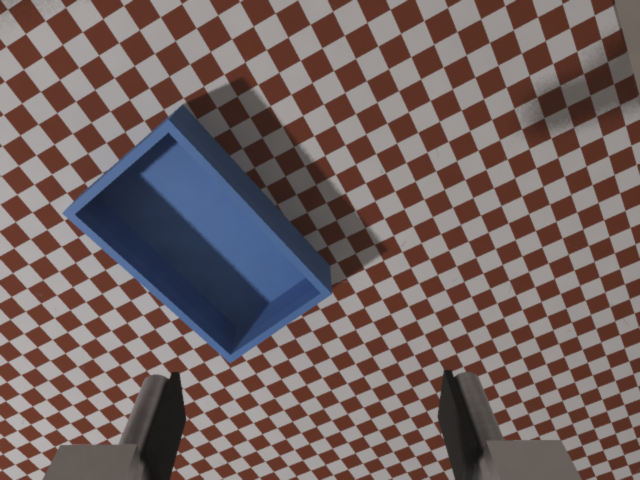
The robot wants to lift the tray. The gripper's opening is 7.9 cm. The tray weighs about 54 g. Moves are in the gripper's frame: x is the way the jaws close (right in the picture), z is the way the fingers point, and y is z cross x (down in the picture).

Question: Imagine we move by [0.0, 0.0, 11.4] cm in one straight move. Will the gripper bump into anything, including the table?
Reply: No

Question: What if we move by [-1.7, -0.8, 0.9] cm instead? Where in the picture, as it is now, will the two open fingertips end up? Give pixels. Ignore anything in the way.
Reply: [131, 357] and [382, 355]

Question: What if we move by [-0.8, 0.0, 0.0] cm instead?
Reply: [155, 395] and [413, 393]
